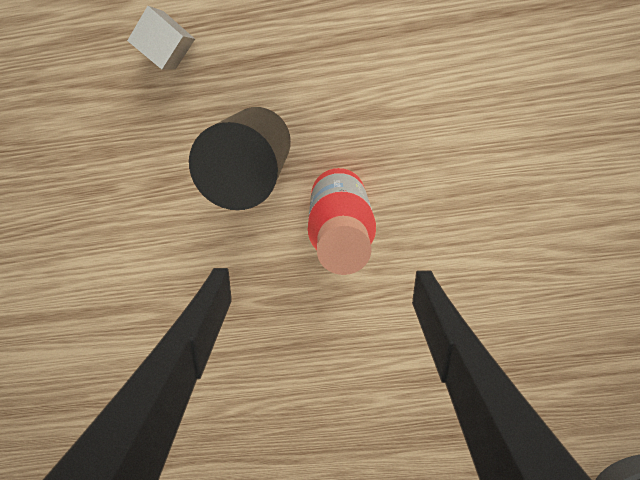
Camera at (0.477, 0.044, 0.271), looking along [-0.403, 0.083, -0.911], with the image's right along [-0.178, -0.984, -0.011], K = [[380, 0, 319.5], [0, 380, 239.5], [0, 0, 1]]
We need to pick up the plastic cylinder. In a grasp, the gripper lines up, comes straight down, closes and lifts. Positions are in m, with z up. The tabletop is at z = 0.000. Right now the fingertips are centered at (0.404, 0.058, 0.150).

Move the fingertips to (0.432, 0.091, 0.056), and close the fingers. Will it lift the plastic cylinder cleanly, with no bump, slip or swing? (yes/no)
yes

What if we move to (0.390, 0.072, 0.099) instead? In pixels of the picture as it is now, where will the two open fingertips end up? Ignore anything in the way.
(233, 261) and (366, 263)

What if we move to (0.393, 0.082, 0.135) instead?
(189, 297) and (350, 299)

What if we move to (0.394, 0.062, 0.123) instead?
(241, 274) and (393, 276)

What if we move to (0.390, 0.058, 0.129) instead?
(249, 288) and (406, 290)
